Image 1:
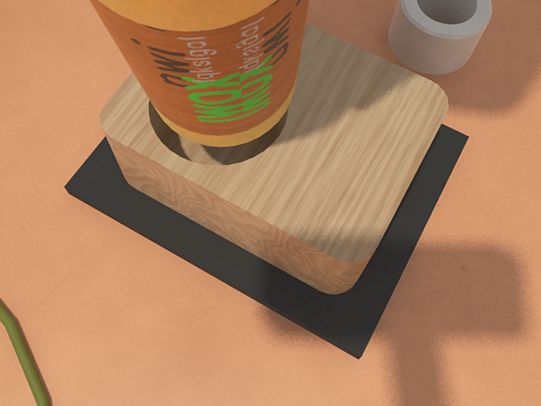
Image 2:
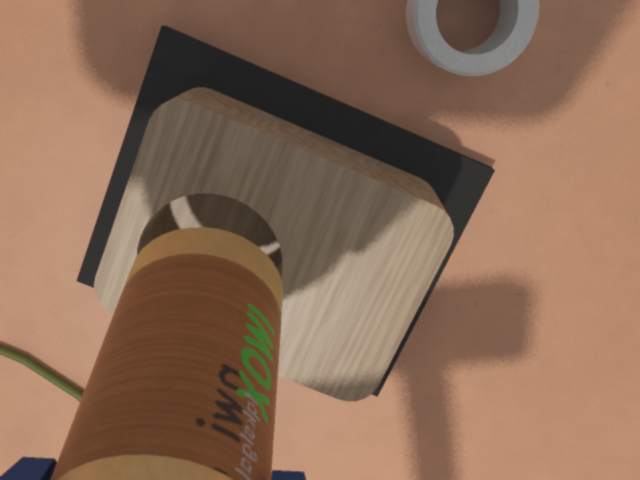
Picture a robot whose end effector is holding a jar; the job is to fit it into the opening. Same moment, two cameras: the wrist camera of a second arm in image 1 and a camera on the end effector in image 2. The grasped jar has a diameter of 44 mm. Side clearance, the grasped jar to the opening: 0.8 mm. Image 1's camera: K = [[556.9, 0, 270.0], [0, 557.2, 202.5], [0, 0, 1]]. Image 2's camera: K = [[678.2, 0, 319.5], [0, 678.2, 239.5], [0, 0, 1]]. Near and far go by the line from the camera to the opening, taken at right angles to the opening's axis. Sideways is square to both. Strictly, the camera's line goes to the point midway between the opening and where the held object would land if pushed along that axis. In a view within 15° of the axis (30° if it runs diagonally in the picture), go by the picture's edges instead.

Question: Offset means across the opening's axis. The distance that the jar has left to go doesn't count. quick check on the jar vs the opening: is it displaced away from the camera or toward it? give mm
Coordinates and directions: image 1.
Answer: toward the camera, 1.4 mm
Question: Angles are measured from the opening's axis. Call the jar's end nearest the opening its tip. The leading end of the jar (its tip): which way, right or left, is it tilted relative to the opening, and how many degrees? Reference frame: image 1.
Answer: Right, 3°
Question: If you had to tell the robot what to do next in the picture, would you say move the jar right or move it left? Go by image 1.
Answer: I'd say move it left.
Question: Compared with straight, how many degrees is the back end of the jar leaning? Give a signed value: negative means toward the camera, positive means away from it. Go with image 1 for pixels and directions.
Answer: -16°
